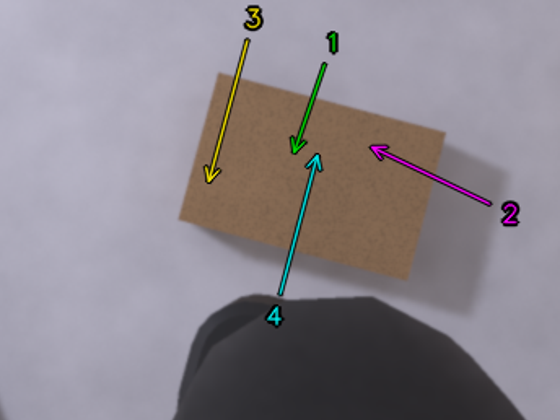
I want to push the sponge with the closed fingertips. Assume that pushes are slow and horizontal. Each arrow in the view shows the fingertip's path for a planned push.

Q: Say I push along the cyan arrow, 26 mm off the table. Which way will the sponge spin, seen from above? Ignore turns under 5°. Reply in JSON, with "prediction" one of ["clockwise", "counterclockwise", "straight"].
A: {"prediction": "straight"}
